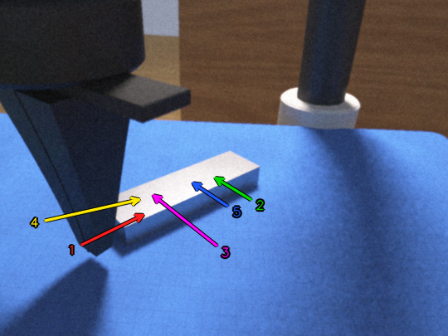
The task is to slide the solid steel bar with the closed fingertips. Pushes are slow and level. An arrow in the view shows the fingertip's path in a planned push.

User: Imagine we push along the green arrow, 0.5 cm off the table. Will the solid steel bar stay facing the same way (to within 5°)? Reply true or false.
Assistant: false
